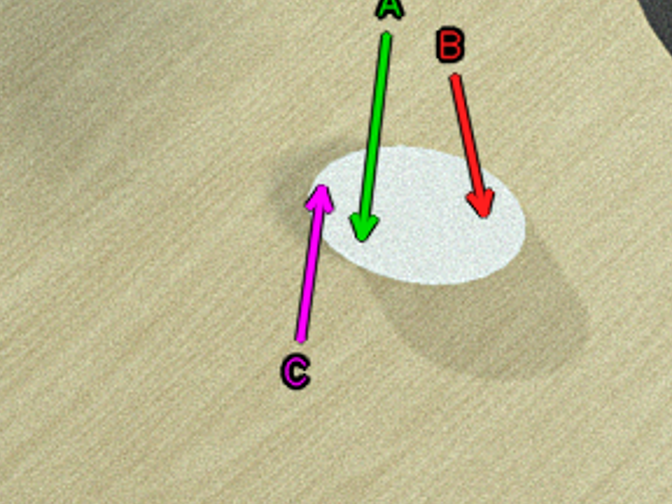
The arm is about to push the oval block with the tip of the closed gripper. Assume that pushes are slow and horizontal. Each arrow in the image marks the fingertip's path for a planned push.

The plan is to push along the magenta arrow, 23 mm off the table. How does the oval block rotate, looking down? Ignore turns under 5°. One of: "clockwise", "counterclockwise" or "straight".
clockwise
